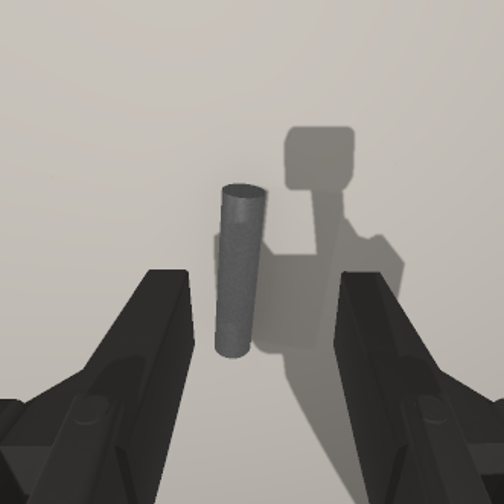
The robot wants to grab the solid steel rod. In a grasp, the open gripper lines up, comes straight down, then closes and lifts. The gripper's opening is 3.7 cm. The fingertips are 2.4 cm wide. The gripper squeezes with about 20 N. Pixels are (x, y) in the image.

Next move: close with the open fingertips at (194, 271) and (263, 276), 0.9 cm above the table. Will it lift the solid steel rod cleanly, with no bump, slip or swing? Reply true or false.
true
